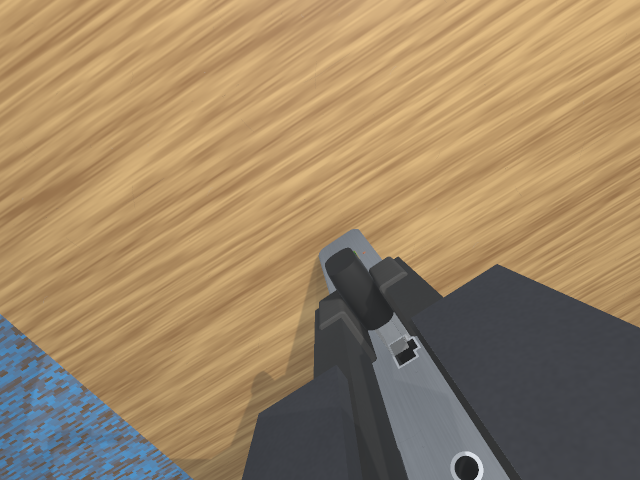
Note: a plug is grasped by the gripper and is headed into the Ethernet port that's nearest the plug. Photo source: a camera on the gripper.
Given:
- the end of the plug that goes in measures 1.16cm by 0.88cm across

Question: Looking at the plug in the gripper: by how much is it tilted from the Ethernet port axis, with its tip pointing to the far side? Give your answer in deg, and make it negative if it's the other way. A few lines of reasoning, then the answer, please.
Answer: If it were straight, the plug would be seen about 50° from end-on
It's seen about 50° from end-on
Its rear end leans 50 - 50 = 0°
Final answer: 0

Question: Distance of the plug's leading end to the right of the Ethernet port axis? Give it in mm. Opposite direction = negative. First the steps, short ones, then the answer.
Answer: Tip at x=396, y=342, Ethernet port at x=402, y=350
Gap along the axis ≈ 4.6 mm
Pushed straight in, it lands at x=402, y=350
Its miss has a component of 0.0 px right
Scale that way ≈ 2.68 px/mm
Offset = 0.0 / 2.68 = 0.0 mm
Final answer: 0.0

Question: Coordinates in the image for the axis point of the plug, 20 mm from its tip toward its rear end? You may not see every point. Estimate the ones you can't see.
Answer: x=369, y=303

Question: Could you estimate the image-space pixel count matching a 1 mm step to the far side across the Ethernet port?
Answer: 1.9

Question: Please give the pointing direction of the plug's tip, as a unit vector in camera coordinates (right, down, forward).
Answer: [0.55, 0.78, 0.32]

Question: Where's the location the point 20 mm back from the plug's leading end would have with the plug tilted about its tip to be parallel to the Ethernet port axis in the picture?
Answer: x=368, y=304

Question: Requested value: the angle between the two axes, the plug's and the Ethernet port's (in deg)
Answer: 1

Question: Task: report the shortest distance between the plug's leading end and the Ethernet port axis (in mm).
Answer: 0.0
